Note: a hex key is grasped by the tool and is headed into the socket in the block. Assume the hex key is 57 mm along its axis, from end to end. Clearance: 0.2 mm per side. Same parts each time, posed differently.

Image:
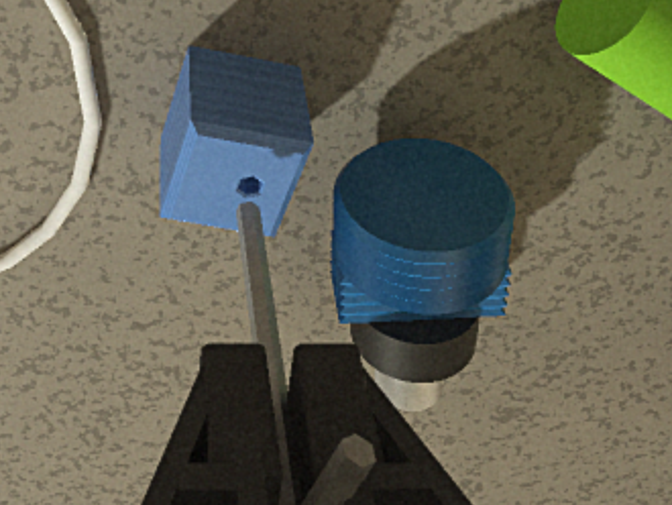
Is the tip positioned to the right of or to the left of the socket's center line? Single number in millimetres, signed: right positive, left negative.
-0.8
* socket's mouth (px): [250, 187]
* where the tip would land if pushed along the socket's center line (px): [245, 180]

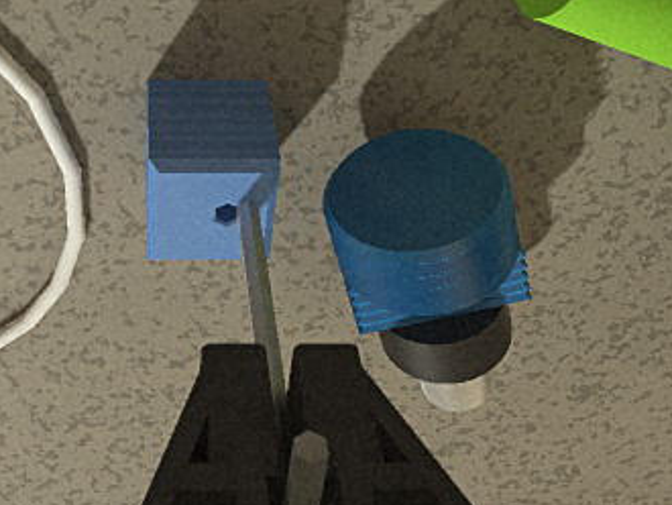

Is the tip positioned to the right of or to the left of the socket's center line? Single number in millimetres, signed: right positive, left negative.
3.2
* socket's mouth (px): [227, 214]
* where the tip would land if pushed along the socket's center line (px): [247, 208]

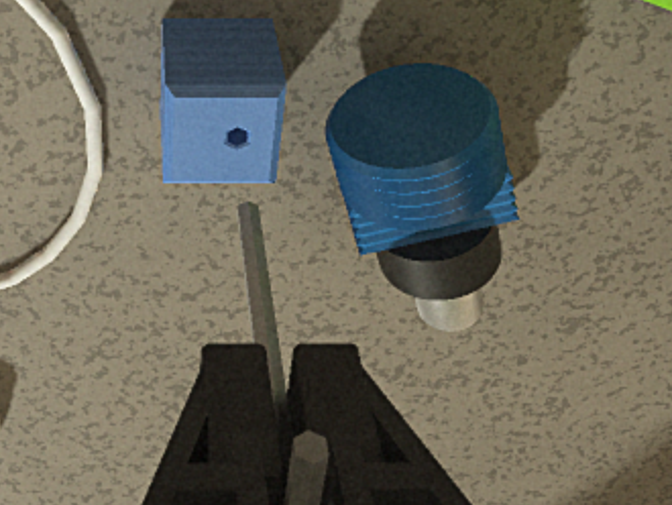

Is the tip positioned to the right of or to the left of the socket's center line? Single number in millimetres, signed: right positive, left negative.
0.0
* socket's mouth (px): [237, 138]
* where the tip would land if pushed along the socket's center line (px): [237, 138]

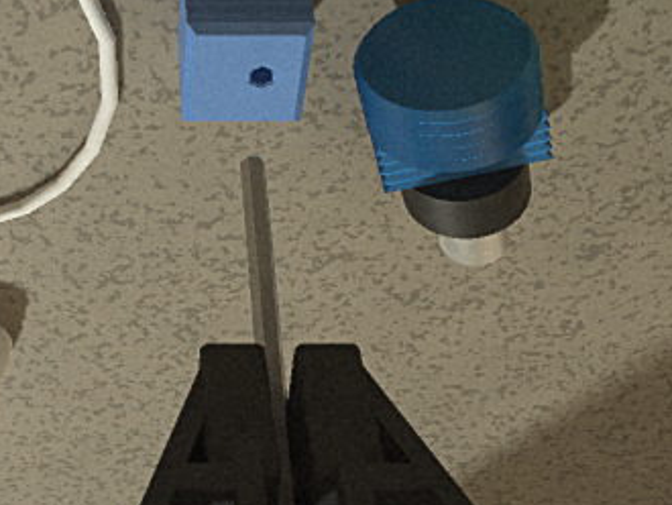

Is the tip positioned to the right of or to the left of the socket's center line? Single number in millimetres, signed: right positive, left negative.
-3.3
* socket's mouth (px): [262, 77]
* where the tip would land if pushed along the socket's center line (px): [242, 84]

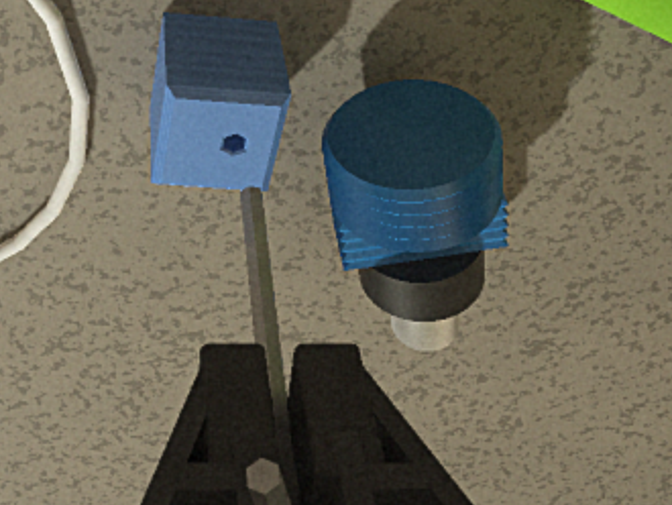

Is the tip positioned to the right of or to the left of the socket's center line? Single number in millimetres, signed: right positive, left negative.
1.6
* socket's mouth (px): [234, 144]
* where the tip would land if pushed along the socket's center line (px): [244, 142]

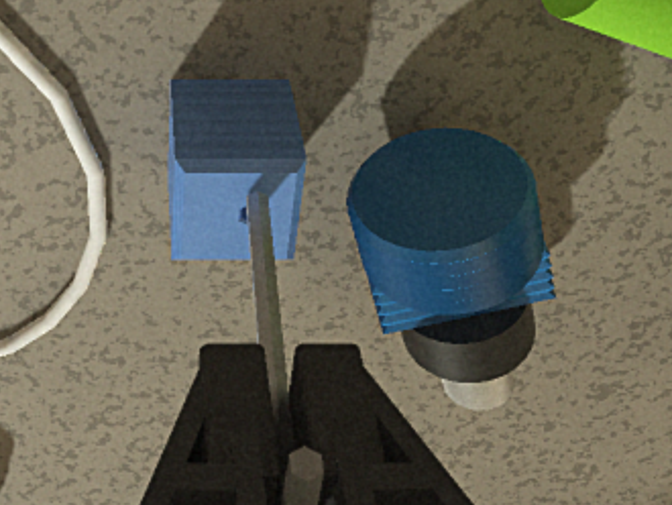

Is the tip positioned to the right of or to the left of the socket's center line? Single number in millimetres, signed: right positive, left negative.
1.0
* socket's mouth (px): [253, 214]
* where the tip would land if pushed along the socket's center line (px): [256, 197]

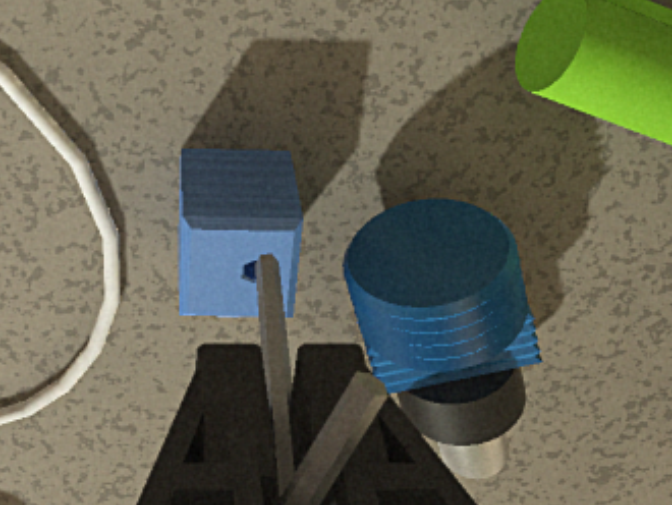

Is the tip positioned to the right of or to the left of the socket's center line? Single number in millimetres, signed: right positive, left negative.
2.3
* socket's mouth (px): [254, 271]
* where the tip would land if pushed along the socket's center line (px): [263, 232]

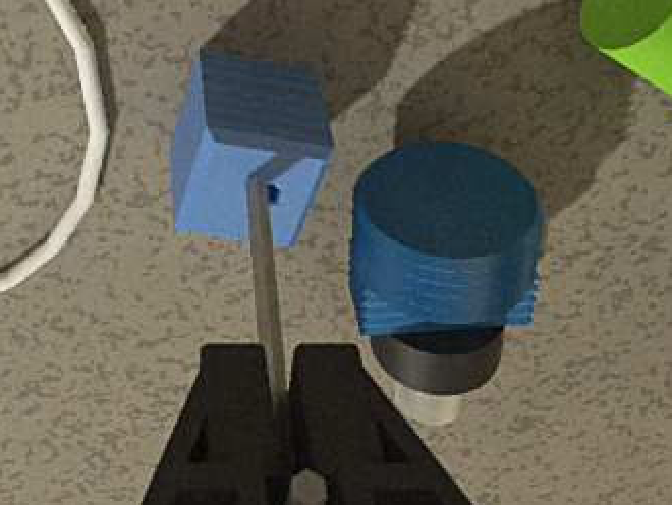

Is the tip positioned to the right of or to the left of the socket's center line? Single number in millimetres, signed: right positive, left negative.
-1.9
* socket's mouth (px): [269, 196]
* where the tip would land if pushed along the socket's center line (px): [254, 182]
